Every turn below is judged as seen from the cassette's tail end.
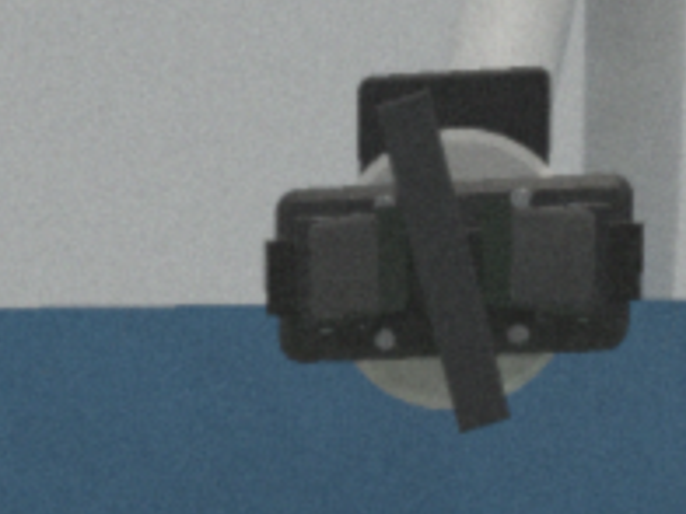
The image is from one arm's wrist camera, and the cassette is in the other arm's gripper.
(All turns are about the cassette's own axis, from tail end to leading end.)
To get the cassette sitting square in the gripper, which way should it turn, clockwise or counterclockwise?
Counterclockwise
